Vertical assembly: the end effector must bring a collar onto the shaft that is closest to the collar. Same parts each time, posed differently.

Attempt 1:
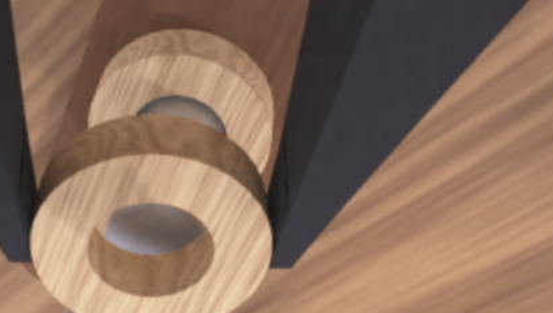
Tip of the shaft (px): [155, 243]
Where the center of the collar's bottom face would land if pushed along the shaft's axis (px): [155, 192]

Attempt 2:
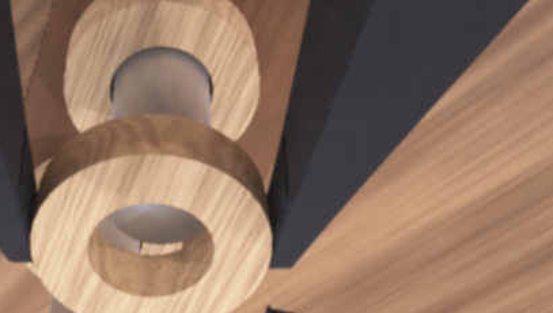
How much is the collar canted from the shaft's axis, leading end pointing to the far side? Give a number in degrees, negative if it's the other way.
1
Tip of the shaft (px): [161, 204]
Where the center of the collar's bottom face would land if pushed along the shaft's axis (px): [151, 201]

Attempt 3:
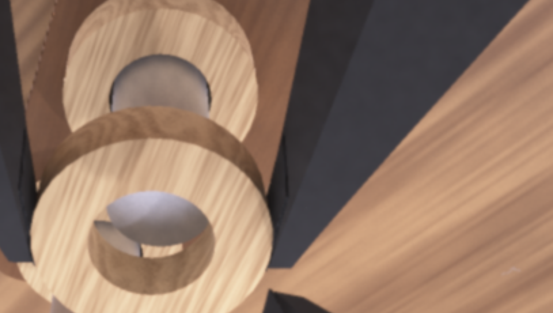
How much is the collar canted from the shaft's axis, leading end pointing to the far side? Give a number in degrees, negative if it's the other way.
4
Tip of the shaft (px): [161, 204]
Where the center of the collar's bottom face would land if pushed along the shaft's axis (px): [151, 204]

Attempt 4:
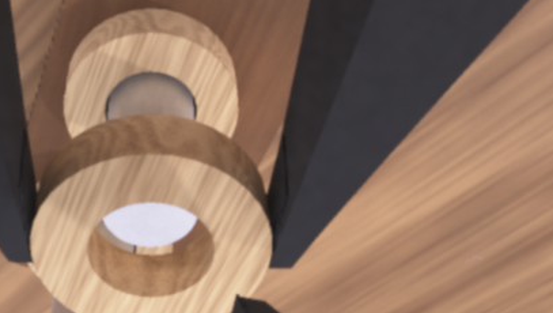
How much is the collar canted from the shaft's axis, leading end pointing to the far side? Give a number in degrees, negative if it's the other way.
0
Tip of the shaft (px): [149, 210]
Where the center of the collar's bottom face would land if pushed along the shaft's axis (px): [152, 149]

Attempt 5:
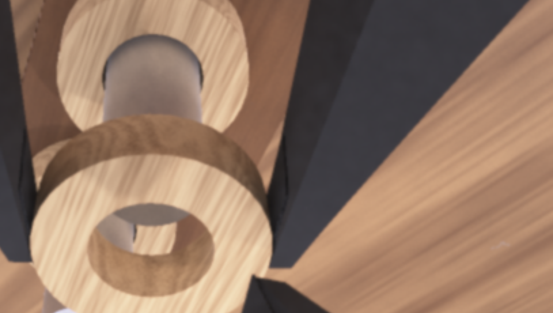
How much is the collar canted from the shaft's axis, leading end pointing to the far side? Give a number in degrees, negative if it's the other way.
0
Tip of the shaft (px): [151, 185]
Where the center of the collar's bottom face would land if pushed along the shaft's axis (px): [151, 185]
